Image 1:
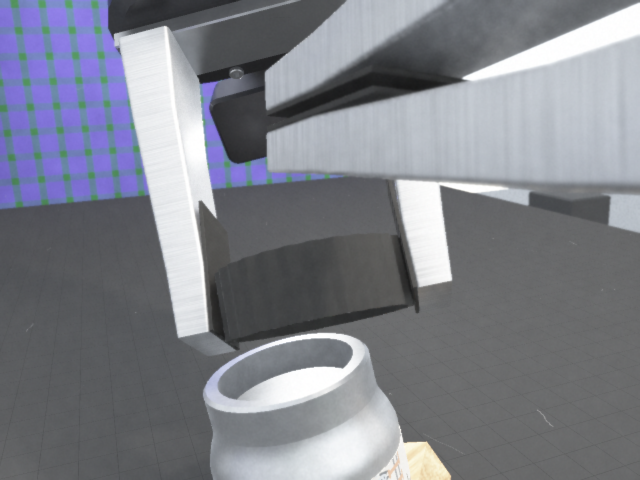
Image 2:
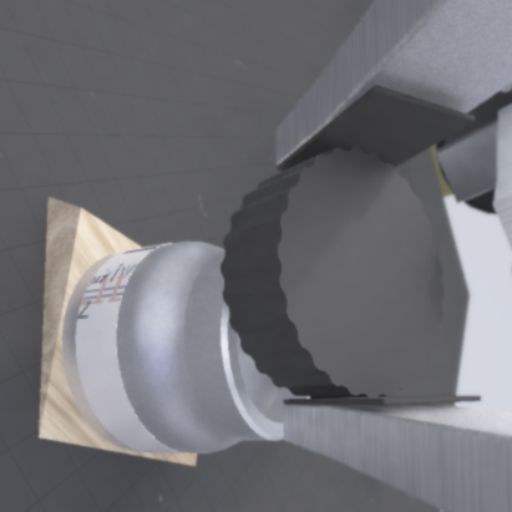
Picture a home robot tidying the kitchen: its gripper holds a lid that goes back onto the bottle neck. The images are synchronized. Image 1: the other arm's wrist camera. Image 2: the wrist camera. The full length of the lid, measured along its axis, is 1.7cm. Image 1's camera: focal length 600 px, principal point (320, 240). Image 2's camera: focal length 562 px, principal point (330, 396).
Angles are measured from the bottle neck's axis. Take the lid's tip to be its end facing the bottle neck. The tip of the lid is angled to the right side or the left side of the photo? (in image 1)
It is angled to the left side.
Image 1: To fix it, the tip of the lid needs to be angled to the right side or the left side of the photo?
It needs to be angled to the right side.
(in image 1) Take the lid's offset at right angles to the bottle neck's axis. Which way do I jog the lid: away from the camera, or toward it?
away
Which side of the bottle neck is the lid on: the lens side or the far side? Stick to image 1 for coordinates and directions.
the lens side
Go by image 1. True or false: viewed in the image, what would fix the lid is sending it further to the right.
False
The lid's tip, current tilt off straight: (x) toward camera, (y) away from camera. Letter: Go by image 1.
x
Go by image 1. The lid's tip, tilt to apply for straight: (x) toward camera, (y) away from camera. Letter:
y
